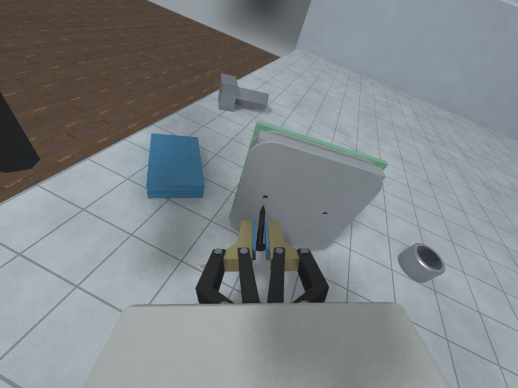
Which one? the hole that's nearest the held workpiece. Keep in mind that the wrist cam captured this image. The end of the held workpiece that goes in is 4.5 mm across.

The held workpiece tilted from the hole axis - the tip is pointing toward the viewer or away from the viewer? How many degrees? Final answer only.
toward, 1°
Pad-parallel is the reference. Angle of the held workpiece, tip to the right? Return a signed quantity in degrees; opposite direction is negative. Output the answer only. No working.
6
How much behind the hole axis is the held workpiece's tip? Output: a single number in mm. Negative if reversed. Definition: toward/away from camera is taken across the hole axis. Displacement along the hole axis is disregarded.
0
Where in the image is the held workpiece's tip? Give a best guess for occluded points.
[263, 205]
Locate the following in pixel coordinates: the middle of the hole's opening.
[265, 197]
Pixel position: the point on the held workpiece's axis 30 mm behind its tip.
[260, 237]
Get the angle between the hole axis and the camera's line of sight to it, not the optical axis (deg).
45°
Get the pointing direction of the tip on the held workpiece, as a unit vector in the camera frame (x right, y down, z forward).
[0.09, -0.71, 0.70]
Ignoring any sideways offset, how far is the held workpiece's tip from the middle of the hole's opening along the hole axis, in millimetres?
9 mm
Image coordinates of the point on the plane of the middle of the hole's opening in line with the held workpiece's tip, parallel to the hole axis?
[264, 197]
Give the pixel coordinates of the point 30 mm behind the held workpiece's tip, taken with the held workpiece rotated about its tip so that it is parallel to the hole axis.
[259, 236]
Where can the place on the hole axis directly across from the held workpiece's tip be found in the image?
[264, 205]
